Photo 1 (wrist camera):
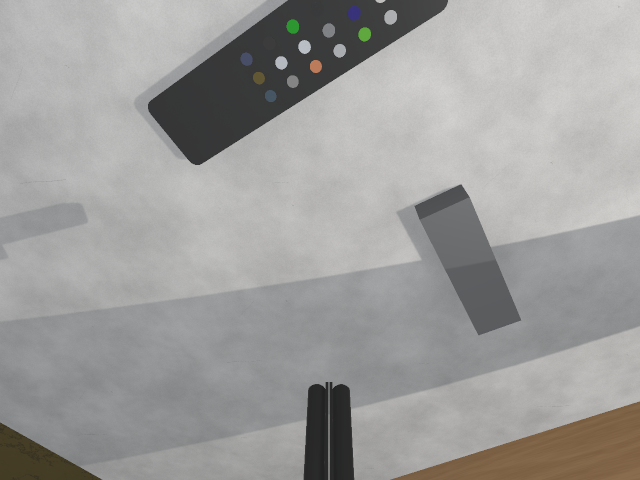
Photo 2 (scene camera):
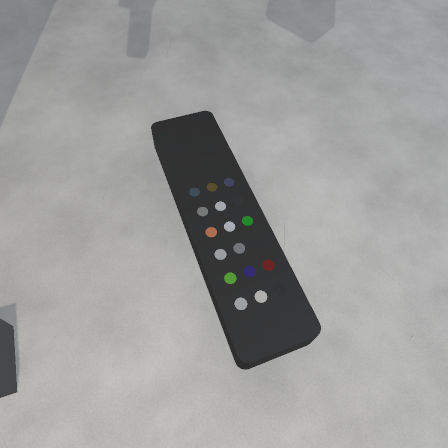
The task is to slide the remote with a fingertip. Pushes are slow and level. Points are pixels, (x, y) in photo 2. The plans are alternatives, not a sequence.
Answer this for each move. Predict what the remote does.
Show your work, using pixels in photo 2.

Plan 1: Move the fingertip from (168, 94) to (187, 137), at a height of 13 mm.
Center of mass: (222, 219)
The line of the push goes through the center of mass.
That leaves almost no lever to turn it.
Answer: It slides along with almost no turn.

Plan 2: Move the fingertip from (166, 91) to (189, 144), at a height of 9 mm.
Center of mass: (222, 219)
The line of the push goes through the center of mass.
That leaves almost no lever to turn it.
Answer: It slides along with almost no turn.
